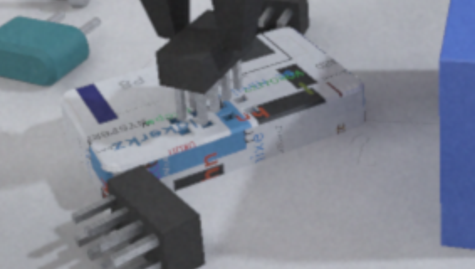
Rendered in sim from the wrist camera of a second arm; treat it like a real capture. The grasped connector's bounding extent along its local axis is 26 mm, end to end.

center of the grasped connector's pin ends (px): x=210, y=102
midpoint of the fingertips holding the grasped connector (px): x=205, y=41
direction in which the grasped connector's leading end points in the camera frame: [0.07, 0.94, 0.33]
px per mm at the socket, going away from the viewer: 1.6
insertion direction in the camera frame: [0.07, 0.94, 0.33]
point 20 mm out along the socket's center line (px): x=207, y=61
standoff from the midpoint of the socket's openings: 3.8 mm
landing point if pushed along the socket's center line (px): x=211, y=112
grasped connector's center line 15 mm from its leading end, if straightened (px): x=207, y=62
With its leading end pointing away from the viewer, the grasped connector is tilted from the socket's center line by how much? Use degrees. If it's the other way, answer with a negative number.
0
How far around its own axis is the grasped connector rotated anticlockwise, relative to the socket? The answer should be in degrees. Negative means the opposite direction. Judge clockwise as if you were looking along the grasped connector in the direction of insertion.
36
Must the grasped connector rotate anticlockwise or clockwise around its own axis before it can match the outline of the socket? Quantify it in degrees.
36° clockwise
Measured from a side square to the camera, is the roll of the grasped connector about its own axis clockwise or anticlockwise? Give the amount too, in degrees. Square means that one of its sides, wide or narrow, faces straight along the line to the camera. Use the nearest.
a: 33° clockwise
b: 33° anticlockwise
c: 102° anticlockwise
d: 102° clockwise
a
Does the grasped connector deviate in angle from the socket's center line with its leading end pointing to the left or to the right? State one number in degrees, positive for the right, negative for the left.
0
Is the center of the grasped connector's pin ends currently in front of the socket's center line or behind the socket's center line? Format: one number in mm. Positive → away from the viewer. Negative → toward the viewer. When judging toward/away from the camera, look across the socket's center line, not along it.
1.1
